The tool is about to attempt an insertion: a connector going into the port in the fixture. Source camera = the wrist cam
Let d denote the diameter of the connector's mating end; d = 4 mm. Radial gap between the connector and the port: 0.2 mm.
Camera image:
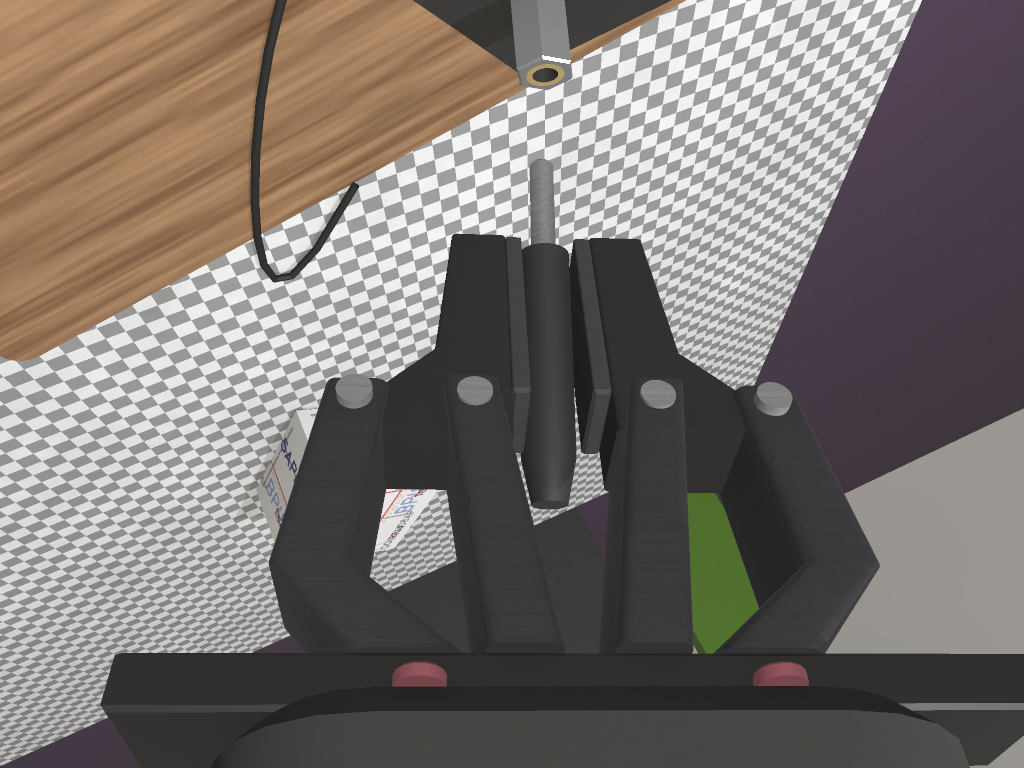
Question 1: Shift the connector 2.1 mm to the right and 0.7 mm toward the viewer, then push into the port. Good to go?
No. Tilt the connector's tail end 3° to the right and 10° away from the viewer, pivoting on its tip. Then make that move, and guide it straight in.

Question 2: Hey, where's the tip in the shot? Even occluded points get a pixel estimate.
[541, 163]

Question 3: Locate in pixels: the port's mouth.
[545, 75]

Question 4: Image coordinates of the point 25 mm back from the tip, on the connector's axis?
[544, 294]

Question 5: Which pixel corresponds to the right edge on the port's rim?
[558, 73]

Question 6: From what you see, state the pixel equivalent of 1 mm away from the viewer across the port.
3.2

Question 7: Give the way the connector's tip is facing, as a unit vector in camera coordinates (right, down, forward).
[0.00, -0.92, 0.38]

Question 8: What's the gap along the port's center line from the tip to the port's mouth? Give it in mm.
16.2 mm

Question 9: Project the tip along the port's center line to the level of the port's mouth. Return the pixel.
[533, 78]

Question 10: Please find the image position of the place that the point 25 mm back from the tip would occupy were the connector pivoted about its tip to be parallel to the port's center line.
[554, 303]
